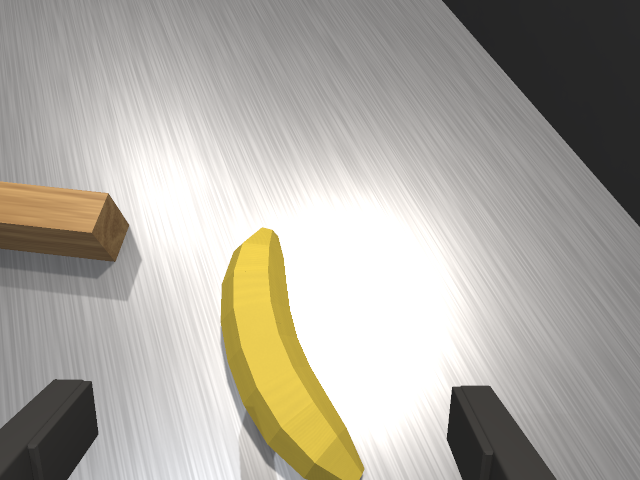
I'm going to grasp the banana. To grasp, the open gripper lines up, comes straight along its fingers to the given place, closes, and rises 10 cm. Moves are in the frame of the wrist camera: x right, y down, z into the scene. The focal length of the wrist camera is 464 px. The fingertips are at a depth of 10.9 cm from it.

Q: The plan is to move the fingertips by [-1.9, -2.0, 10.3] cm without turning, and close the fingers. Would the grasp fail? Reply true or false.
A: true
